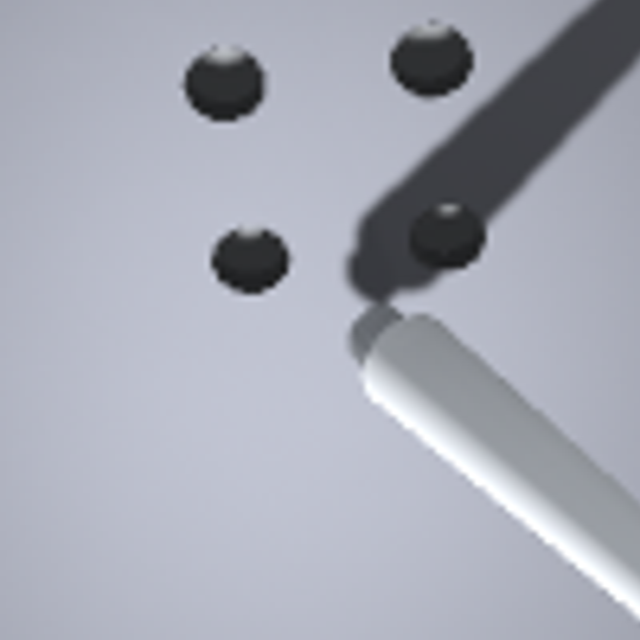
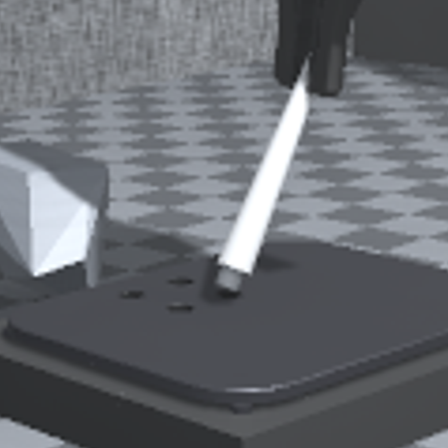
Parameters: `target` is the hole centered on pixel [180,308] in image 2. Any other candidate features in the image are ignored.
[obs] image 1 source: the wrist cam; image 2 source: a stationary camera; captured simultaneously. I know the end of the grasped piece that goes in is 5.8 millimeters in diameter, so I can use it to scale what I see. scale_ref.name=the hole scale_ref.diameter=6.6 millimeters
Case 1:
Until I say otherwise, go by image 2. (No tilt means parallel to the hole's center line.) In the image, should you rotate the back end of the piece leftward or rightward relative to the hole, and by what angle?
Leftward, 22°
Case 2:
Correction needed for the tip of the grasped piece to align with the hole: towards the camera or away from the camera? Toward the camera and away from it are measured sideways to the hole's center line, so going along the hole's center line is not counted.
Towards
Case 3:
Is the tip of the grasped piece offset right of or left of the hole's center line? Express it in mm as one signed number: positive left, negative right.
-11.5
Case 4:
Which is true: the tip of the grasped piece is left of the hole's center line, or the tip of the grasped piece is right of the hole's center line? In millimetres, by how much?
Right, 11.5 mm
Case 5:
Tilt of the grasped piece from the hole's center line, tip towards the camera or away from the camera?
Towards
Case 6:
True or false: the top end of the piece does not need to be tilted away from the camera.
True
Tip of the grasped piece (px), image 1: (373, 332)
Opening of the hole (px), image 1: (250, 260)
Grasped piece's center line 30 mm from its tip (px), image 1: (580, 510)
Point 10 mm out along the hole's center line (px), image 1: (252, 322)
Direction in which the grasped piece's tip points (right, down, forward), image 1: [-0.47, -0.45, 0.76]
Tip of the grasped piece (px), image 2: (226, 287)
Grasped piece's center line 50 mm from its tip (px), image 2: (298, 105)
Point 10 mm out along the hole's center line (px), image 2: (179, 270)
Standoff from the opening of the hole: 4.6 mm
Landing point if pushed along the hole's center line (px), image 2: (226, 304)
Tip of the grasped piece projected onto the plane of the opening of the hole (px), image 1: (370, 304)
